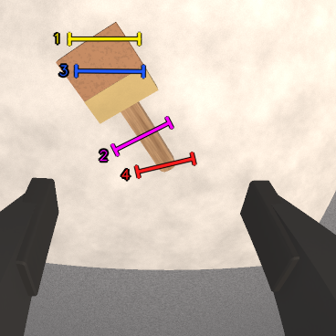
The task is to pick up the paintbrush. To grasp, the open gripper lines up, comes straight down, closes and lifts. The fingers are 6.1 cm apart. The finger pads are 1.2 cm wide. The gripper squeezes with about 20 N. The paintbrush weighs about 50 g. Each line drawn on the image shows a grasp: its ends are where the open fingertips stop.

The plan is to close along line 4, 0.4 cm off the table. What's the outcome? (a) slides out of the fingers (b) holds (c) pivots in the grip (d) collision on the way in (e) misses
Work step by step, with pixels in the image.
Open fingertips: (137, 171) and (193, 158)
Way in: clear.
The fingers overlap it by 0.8 cm from their tips.
Width at the pads: 1.8 cm
Once gripped, the pads press on it about 5° from head-on.
Weight: about 50 g
Center of mass: (121, 95), 9.0 cm horizontally from the middle of where it's gripped
The pads can hold that.
Answer: b
